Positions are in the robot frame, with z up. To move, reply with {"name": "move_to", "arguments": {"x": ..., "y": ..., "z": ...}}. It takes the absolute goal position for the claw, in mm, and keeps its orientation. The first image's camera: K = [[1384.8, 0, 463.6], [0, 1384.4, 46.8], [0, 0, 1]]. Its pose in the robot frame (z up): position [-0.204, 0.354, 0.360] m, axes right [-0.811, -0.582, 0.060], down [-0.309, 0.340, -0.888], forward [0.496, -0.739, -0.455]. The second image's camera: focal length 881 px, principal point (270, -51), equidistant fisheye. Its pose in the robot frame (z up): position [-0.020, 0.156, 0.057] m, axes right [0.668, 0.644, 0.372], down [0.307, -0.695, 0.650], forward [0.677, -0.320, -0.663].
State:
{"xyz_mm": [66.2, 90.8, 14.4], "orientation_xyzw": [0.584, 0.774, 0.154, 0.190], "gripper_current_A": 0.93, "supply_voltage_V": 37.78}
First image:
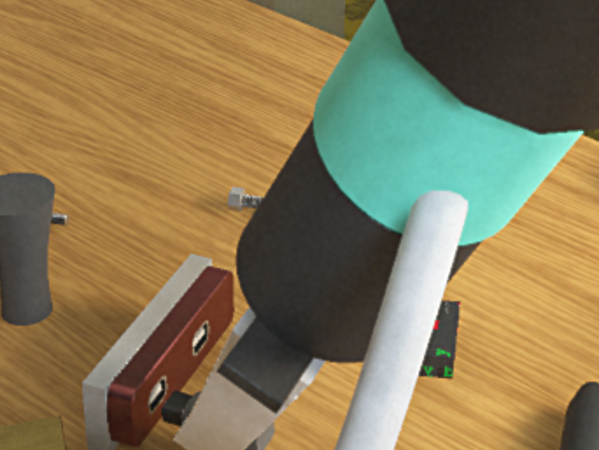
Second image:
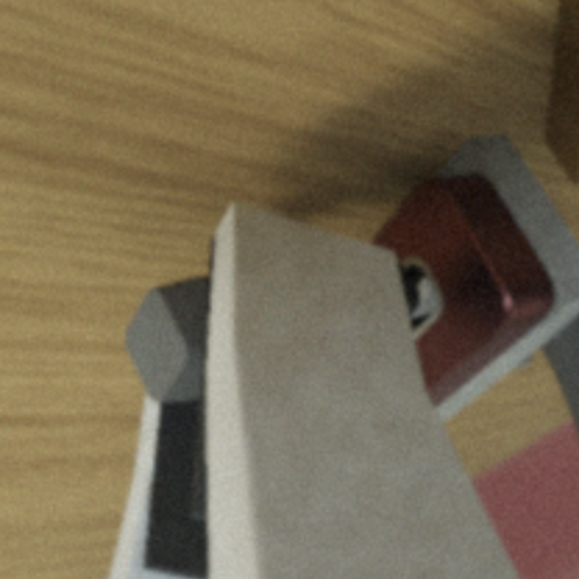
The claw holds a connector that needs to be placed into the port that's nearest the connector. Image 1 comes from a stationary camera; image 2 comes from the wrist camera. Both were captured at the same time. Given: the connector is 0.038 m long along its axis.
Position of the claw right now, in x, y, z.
[66.2, 90.8, 14.4]
